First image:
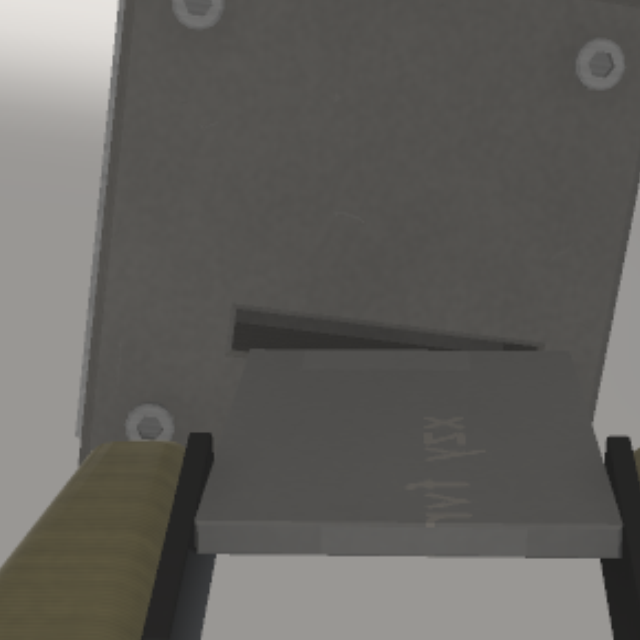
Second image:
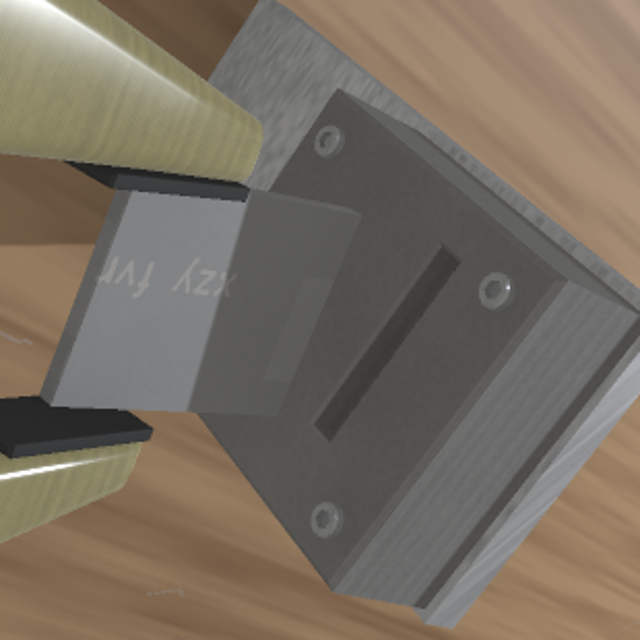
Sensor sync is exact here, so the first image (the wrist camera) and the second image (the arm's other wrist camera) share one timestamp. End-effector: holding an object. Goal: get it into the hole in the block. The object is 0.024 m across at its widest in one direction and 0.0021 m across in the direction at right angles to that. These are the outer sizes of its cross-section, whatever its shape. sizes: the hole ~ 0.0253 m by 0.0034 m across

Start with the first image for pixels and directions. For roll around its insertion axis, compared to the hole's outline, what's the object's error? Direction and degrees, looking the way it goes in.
Counterclockwise 9°
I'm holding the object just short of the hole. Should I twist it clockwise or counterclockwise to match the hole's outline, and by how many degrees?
Clockwise, 9 degrees.
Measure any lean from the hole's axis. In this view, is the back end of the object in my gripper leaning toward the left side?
Yes
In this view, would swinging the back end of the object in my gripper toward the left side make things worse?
Yes
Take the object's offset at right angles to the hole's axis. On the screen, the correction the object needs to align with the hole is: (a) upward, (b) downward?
(b) downward
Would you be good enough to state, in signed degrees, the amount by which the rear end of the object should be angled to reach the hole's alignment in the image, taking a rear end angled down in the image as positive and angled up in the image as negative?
-6°
